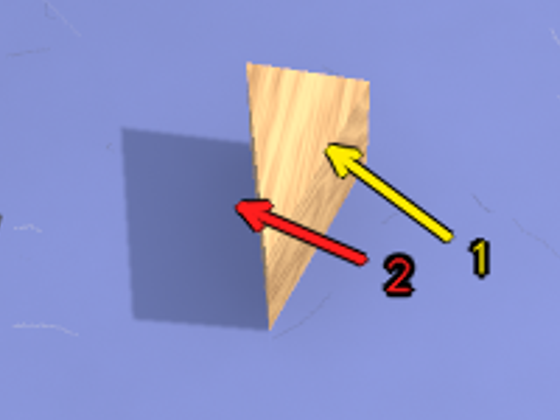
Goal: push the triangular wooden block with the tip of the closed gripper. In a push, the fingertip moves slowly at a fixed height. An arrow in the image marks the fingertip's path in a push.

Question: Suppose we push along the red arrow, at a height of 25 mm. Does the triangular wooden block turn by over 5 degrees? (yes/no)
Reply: yes
